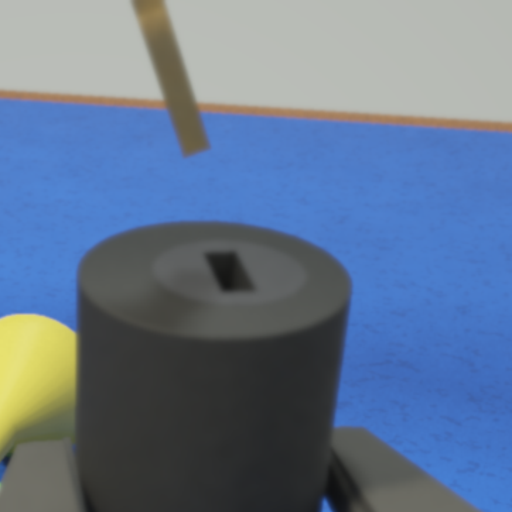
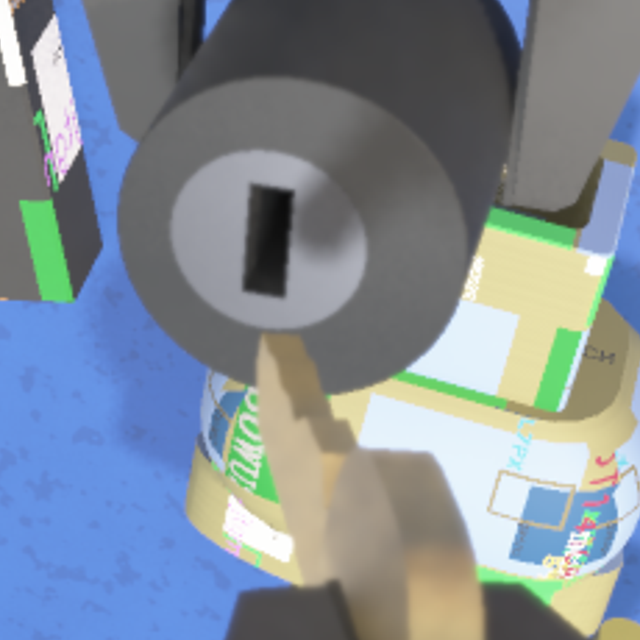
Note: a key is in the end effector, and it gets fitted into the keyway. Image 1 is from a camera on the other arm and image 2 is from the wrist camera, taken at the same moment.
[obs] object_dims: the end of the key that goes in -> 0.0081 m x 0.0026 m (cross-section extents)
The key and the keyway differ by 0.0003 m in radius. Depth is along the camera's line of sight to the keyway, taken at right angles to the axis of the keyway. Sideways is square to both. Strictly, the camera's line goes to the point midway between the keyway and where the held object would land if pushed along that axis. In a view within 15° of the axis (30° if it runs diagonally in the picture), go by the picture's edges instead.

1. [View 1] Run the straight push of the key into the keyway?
No. Tilt the key's tail end 19 deg to the right and 11 deg further from the camera, pivoting on its leading end. Twist it 4 deg anticlockwise, as seen from its tail end. Shift the key 0.4 cm to the right and 0.1 cm nearer to the camera. Then push it straight in.
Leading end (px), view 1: (195, 147)
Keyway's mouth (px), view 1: (229, 271)
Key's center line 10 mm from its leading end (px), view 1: (162, 46)
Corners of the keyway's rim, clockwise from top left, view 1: (202, 252), (235, 251), (257, 291), (221, 293)
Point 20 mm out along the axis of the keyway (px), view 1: (246, 56)
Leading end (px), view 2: (278, 350)
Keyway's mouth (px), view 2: (267, 241)
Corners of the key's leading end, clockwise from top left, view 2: (262, 332), (299, 335), (294, 368), (256, 365)
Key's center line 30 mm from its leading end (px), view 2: (356, 587)
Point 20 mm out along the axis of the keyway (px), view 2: (196, 385)
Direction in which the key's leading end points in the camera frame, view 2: [-0.09, -0.45, 0.89]
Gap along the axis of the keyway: 1.2 cm
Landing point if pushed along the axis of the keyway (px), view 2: (315, 269)
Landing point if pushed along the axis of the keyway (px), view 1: (188, 266)

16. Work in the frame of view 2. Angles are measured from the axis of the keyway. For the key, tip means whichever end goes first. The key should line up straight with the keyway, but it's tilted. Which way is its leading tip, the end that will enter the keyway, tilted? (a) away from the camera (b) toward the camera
a

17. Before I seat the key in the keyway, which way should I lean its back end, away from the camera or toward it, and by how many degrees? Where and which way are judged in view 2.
Away from the camera, by 12 degrees.
